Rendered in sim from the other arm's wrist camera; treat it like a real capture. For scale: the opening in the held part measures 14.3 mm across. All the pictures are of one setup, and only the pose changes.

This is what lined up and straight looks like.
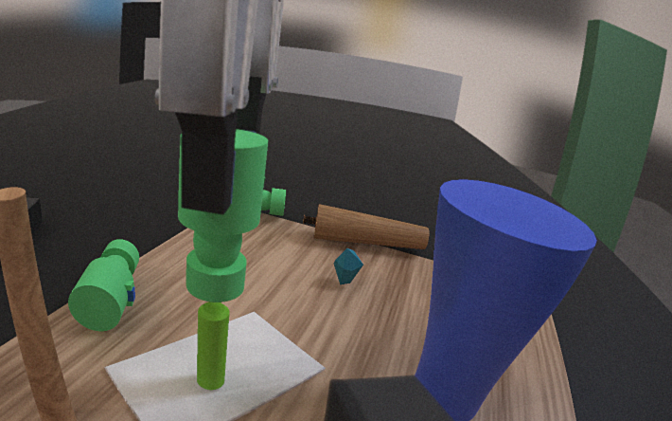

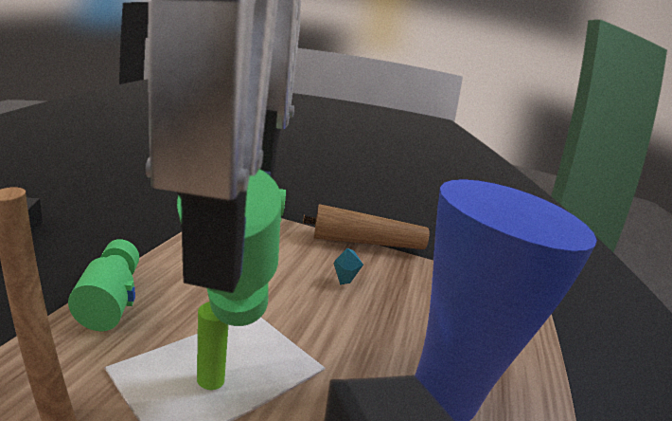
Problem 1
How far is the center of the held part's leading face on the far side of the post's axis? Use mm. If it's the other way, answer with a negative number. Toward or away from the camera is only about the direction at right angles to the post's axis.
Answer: -2.2
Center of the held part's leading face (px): (239, 300)
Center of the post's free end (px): (214, 307)

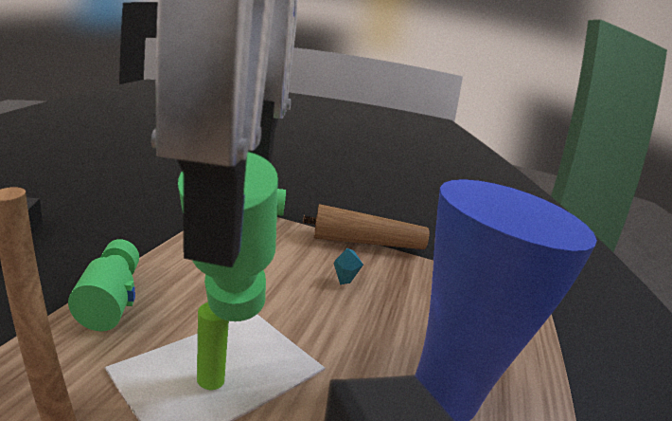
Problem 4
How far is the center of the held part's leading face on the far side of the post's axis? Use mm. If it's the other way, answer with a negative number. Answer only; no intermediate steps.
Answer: -1.6
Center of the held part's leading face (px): (236, 297)
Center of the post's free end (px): (214, 307)

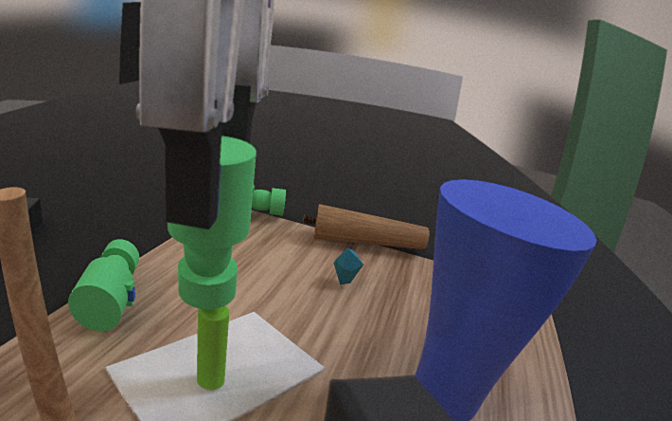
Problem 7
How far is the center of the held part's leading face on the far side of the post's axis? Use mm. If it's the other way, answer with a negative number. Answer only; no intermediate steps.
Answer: +0.8
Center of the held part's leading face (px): (207, 291)
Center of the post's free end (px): (214, 307)

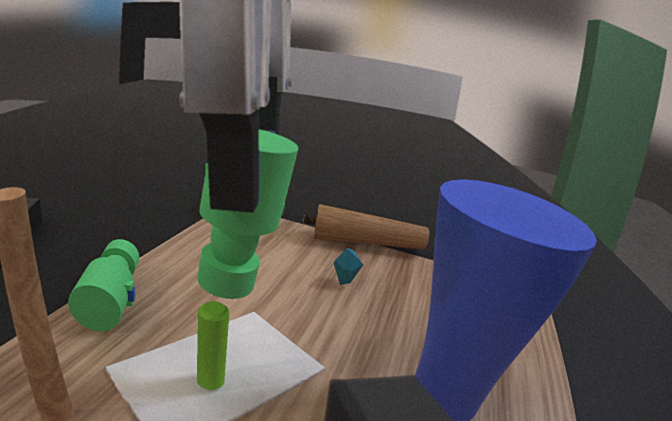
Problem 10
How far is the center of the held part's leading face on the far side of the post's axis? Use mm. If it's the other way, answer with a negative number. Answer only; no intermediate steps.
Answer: +2.9
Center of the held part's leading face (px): (225, 281)
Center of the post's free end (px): (214, 307)

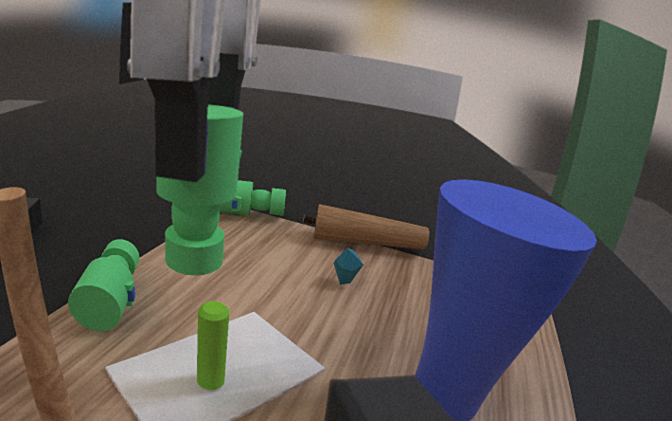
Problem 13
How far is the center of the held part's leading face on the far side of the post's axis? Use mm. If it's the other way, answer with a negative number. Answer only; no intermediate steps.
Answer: +6.6
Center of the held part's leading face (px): (194, 260)
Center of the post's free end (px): (214, 307)

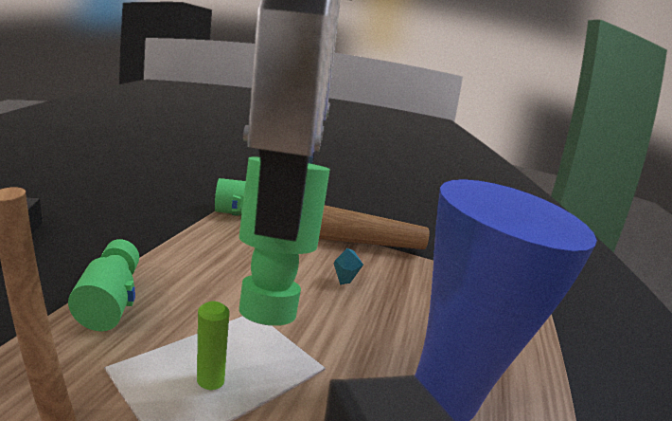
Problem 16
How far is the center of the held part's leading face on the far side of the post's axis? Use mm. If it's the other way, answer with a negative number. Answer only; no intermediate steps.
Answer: -3.7
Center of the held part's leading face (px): (267, 312)
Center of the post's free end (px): (214, 307)

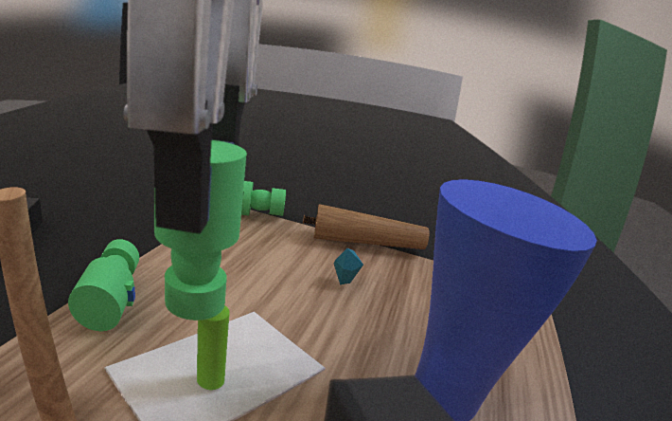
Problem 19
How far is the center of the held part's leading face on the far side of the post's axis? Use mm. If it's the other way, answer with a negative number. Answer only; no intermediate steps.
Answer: -8.0
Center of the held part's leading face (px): (194, 302)
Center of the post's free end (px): (214, 307)
